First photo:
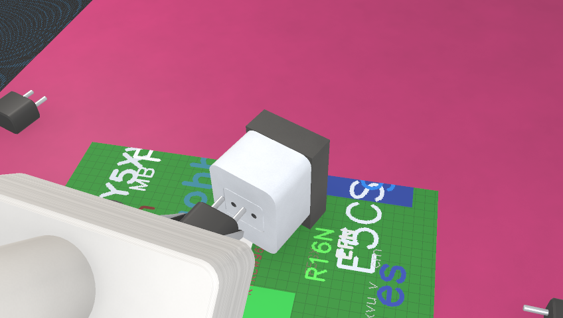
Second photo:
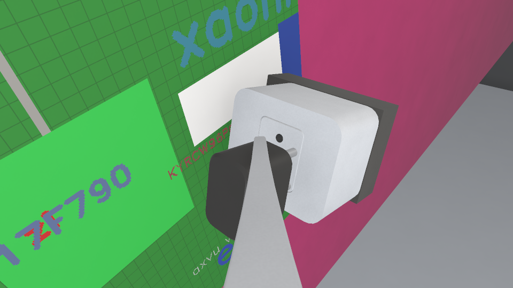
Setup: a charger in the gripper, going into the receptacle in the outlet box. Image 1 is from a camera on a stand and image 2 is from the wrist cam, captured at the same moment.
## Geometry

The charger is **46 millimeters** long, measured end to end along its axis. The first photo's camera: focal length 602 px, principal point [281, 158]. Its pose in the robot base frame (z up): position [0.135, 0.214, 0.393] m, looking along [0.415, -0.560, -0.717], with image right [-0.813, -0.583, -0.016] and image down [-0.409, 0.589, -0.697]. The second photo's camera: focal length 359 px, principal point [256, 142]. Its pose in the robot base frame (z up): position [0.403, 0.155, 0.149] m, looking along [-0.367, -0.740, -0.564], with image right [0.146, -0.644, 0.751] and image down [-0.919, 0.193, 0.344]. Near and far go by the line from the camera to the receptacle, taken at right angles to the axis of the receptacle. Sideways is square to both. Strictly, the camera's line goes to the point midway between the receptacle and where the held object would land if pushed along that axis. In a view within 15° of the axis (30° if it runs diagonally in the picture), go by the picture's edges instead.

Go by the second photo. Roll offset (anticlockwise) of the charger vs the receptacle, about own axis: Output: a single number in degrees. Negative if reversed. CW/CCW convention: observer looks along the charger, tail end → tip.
0
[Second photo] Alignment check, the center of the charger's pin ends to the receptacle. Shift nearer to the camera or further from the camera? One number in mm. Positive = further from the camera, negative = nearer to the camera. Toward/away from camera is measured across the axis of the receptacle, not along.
+13.1
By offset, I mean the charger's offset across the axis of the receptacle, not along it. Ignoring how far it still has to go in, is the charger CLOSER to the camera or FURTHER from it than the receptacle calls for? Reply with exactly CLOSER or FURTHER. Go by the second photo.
CLOSER
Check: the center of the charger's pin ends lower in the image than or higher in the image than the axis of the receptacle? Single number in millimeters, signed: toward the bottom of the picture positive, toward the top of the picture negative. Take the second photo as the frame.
+9.9
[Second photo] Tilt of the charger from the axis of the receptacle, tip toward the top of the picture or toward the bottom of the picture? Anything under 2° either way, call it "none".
none
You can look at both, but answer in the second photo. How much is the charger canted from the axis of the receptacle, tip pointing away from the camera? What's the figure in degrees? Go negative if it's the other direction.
-2
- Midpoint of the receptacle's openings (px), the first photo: [243, 210]
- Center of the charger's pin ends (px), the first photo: [233, 203]
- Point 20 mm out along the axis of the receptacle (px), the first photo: [226, 227]
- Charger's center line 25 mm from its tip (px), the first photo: [211, 227]
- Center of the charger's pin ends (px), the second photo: [291, 168]
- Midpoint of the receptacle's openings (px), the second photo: [276, 154]
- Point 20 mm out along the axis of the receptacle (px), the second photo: [252, 162]
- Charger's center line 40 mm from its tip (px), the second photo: [234, 194]
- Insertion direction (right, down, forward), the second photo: [0.64, -0.19, 0.74]
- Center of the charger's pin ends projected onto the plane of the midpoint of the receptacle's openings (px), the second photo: [301, 164]
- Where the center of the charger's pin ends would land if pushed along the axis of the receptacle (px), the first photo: [241, 195]
